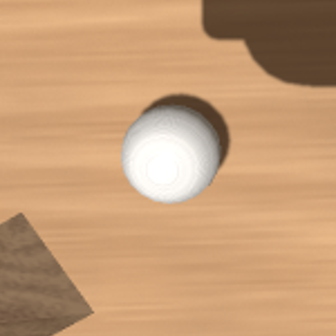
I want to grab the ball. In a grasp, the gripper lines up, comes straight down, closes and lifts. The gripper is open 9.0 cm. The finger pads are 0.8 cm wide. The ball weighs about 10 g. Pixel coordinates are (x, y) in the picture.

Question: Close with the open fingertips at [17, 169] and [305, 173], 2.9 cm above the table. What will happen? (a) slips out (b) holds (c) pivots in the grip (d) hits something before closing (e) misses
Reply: a
